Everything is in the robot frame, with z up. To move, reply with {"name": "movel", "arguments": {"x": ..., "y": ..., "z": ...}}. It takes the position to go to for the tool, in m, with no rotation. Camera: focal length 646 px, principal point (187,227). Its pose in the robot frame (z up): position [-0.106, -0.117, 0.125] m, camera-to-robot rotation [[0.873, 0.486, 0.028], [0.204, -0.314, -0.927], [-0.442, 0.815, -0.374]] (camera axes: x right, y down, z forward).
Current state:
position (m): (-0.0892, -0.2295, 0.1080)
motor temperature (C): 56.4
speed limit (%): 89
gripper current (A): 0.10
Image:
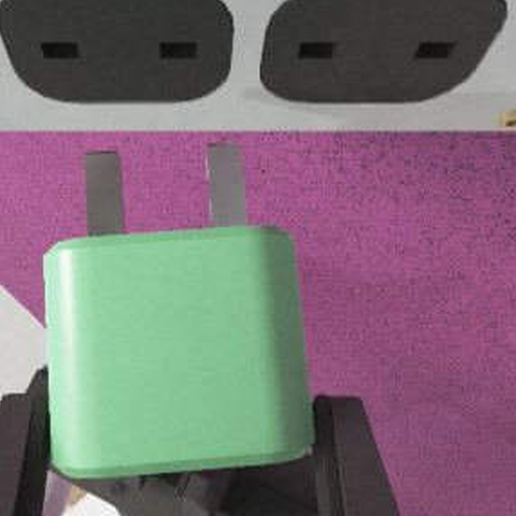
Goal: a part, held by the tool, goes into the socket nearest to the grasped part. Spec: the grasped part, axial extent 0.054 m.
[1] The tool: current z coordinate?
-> 0.1080 m
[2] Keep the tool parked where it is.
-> {"name": "movel", "arguments": {"x": -0.0892, "y": -0.2295, "z": 0.1080}}
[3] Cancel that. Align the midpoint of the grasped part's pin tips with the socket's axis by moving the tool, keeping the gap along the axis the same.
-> {"name": "movel", "arguments": {"x": -0.0977, "y": -0.2254, "z": 0.1116}}
